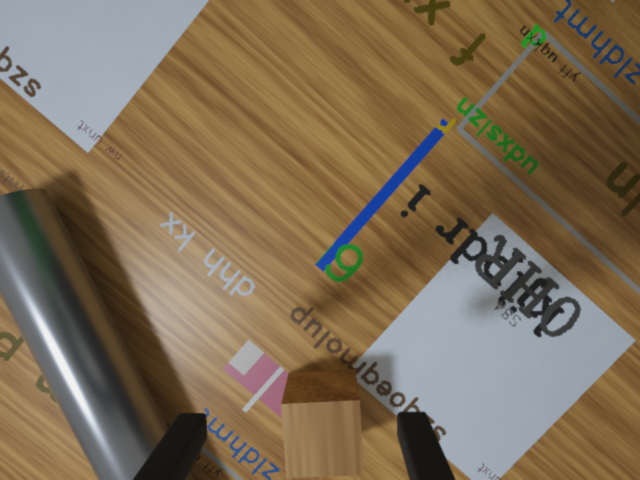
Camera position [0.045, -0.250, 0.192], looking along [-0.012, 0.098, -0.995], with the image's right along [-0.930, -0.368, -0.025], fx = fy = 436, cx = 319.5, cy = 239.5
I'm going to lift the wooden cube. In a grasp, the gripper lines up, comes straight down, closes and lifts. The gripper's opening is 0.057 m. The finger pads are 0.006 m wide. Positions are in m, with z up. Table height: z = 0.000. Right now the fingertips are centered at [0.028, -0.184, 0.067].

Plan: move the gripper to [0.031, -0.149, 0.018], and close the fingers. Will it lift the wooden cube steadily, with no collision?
No.

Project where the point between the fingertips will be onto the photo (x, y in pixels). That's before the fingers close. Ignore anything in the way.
[272, 436]

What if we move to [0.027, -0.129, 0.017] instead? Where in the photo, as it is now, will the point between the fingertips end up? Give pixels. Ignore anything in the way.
[263, 479]
